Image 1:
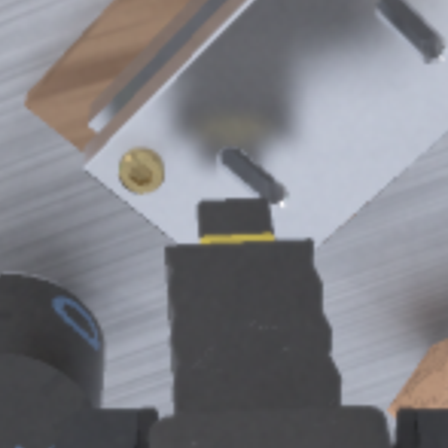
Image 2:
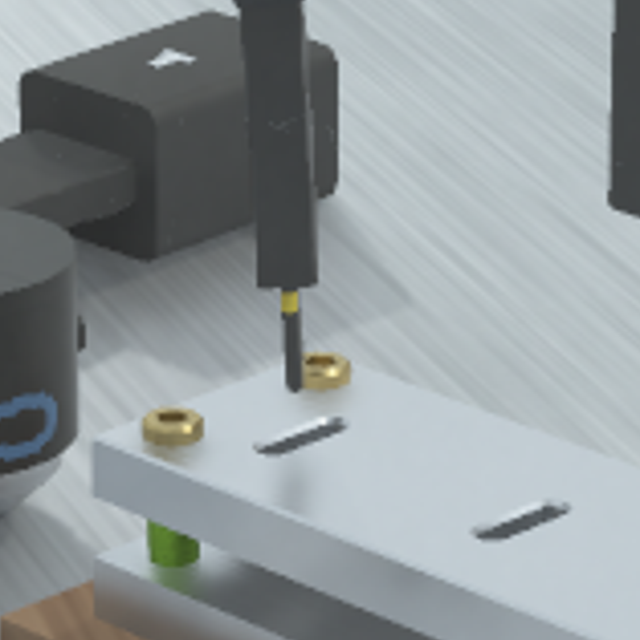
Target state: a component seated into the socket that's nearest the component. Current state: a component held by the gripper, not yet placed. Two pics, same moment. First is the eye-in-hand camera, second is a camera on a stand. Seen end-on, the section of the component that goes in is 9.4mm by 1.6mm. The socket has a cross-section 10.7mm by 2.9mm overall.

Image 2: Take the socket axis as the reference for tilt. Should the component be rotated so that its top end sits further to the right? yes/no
yes
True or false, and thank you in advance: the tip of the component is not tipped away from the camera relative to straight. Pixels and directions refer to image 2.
False
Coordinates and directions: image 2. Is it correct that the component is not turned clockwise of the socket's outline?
Yes
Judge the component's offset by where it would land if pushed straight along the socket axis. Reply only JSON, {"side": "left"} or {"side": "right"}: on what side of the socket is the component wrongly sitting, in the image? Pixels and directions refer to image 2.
{"side": "left"}
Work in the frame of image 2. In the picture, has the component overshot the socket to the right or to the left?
It has overshot to the left.
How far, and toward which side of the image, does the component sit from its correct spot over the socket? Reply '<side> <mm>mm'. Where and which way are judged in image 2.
left 0.6mm
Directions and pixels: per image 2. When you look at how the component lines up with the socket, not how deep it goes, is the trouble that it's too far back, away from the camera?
Yes
